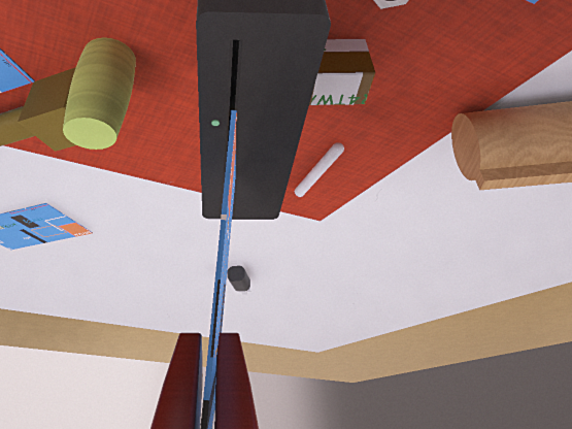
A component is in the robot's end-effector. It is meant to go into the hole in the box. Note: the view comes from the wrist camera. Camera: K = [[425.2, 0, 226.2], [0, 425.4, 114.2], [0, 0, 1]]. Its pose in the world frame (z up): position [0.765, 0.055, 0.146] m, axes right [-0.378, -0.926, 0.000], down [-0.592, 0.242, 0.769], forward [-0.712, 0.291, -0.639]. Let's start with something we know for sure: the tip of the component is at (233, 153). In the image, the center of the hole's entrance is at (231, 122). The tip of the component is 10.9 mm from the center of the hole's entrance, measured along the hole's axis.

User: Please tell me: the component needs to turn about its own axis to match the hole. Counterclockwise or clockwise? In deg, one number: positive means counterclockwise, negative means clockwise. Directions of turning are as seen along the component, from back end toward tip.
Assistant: -1.7

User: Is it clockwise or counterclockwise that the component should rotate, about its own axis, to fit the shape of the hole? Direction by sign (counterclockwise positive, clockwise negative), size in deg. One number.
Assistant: -1.7

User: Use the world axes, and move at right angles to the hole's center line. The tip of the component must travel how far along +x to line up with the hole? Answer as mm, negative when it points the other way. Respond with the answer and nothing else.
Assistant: -1

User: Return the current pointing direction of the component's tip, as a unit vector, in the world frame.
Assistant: [0.24, -0.20, -0.95]

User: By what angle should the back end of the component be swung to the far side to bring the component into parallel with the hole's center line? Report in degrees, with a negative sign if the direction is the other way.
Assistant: -17.2

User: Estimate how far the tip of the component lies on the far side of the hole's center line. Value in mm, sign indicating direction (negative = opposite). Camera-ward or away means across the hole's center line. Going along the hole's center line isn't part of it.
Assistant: -2

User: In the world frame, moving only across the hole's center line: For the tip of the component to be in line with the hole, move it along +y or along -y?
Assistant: +y

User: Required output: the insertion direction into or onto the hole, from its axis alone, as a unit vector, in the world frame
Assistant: [0.00, 0.00, -1.00]

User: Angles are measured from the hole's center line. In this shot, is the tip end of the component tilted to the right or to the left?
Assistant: It's tilted to the right.

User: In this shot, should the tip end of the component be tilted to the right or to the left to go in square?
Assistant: It should be tilted to the left.
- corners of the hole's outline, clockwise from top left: (232, 45), (239, 45), (230, 175), (226, 175)
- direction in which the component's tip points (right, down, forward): [0.09, -0.92, 0.38]
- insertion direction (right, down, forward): [0.00, -0.77, 0.64]
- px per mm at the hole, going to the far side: 2.4
